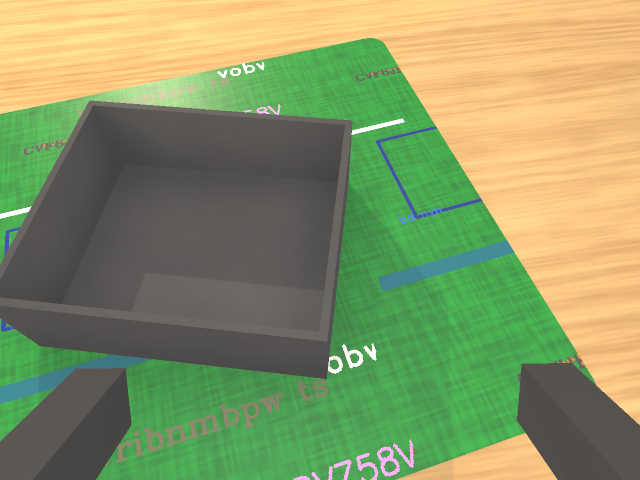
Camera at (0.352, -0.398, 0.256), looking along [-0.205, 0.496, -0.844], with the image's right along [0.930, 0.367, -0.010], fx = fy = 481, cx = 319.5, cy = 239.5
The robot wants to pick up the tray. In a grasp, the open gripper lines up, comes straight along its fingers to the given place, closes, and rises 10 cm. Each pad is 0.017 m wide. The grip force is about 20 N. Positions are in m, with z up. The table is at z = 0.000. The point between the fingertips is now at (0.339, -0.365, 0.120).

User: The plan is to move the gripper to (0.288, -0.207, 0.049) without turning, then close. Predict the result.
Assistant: It's held firmly, and lifts cleanly.

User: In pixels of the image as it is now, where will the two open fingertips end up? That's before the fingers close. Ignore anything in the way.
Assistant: (249, 140) and (433, 138)
